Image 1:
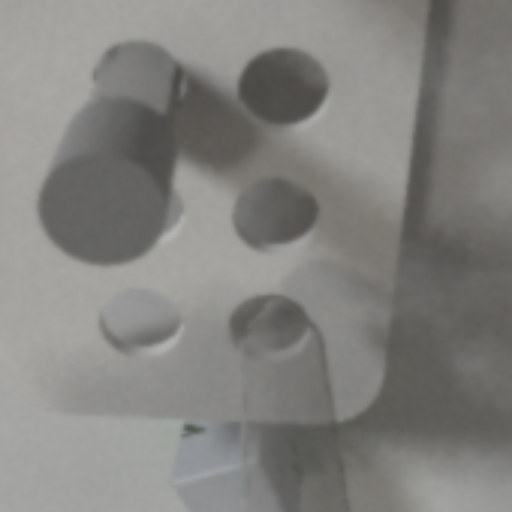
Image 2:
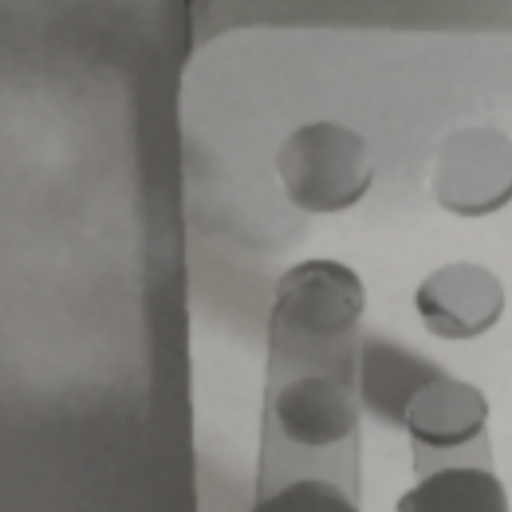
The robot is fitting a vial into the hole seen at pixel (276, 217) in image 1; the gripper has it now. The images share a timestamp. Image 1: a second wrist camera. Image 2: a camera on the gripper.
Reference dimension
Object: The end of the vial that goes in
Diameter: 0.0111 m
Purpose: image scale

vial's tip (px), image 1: (277, 306)
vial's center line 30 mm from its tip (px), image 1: (291, 453)
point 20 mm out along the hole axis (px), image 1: (276, 295)
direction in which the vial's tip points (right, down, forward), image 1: [-0.04, -0.44, 0.90]
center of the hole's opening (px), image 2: (319, 299)
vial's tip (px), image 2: (317, 279)
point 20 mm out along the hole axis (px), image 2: (322, 387)
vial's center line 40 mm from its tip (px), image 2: (307, 490)
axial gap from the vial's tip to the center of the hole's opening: 9.2 mm
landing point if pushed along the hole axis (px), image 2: (316, 240)
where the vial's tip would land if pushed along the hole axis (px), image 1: (277, 270)

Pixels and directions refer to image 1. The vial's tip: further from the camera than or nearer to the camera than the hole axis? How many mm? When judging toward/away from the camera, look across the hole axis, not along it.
further, 8.9 mm

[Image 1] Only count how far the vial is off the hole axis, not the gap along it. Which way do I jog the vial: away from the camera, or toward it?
toward

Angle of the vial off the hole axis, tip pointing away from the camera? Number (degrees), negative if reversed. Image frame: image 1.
1

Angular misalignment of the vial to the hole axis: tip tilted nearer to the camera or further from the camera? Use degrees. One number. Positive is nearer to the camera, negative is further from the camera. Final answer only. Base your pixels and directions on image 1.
-1

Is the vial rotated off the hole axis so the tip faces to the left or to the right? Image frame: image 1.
left

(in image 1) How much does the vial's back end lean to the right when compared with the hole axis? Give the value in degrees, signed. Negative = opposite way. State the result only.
3
